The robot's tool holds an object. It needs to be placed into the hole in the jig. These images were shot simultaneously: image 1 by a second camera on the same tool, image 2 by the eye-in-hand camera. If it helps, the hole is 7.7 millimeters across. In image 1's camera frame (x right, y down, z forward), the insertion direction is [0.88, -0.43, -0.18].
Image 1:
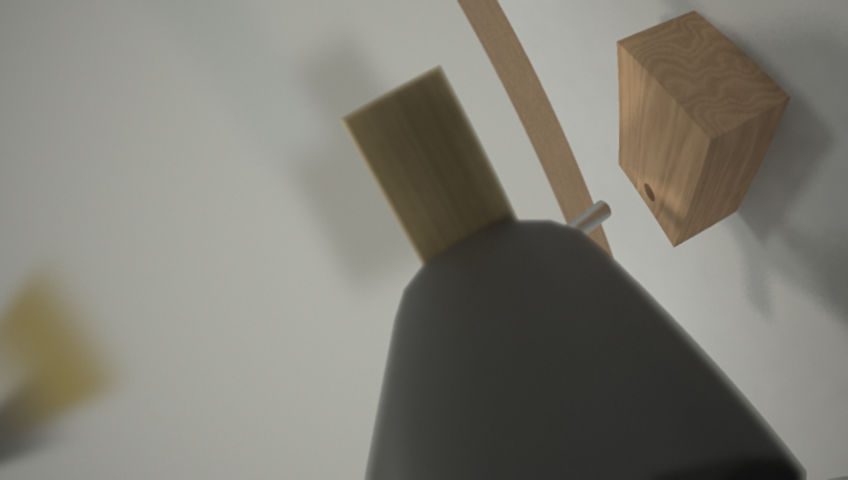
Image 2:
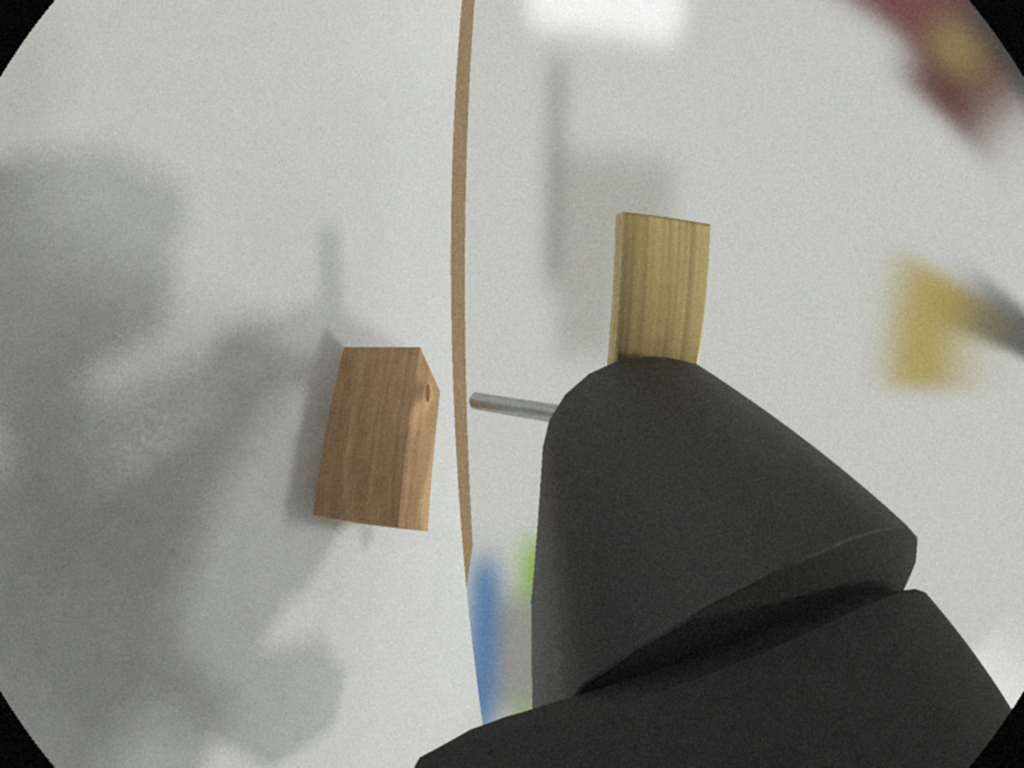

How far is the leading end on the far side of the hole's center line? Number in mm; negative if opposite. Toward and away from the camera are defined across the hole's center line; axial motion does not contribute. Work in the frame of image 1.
-1.0
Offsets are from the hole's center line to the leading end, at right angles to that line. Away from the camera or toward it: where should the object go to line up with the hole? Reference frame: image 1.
Away from it
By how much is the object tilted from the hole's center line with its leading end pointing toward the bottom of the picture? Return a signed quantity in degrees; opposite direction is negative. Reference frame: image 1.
-8
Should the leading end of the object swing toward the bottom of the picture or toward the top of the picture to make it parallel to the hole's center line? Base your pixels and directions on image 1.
down
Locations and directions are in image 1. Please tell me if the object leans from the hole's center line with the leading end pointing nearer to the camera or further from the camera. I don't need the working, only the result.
further
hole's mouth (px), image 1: (649,192)
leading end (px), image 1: (605,207)
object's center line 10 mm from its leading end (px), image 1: (587,221)
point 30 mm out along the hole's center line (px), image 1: (582,226)
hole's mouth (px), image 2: (427,393)
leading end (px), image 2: (472,400)
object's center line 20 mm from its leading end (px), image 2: (517,407)
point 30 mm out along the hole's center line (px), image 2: (499,395)
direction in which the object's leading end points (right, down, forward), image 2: [-0.93, -0.13, 0.35]
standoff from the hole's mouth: 18.8 mm
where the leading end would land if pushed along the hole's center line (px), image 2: (428,399)
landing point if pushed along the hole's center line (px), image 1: (647,186)
